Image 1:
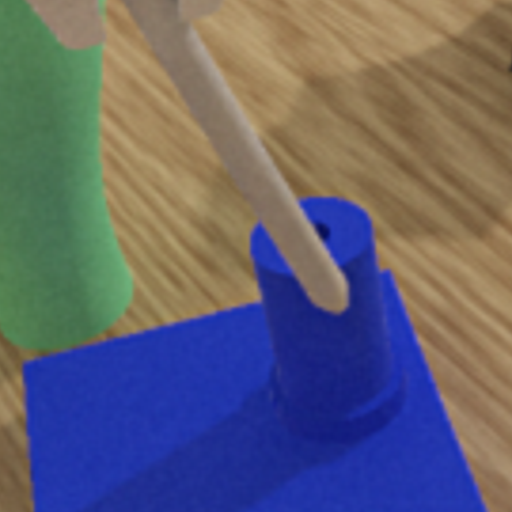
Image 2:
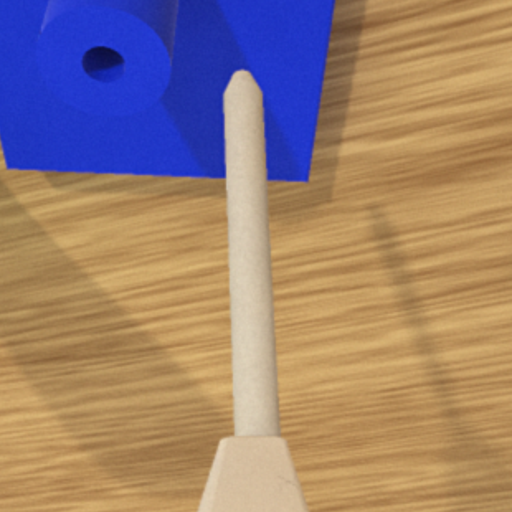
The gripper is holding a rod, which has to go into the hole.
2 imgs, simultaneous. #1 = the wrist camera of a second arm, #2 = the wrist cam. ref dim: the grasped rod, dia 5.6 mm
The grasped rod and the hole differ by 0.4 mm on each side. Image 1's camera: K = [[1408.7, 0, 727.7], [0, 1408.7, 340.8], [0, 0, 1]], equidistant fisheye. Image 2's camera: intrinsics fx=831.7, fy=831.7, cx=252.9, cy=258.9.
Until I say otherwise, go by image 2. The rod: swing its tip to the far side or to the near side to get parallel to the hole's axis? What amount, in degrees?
16° to the far side
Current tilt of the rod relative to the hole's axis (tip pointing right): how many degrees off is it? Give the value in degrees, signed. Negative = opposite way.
-5
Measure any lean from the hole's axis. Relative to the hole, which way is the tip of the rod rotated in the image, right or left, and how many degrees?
Left, 5 degrees
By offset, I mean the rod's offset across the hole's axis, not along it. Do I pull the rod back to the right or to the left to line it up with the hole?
left
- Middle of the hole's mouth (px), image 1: (310, 234)
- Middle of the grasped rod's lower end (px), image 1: (338, 305)
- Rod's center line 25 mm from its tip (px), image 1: (264, 189)
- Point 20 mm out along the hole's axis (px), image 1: (292, 127)
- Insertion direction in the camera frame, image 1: [-0.05, 0.74, 0.68]
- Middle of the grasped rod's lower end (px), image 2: (242, 76)
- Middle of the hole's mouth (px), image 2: (103, 64)
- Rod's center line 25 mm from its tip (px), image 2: (248, 230)
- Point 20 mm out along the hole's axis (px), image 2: (85, 157)
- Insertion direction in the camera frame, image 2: [0.00, -0.76, 0.65]
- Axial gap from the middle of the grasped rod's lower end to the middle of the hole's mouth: 1.7 mm
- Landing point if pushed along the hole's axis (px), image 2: (242, 68)
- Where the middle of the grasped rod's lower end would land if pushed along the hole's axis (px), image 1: (340, 314)
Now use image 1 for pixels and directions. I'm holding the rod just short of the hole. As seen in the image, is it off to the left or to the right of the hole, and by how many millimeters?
To the right, 2.2 mm
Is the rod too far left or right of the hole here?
right
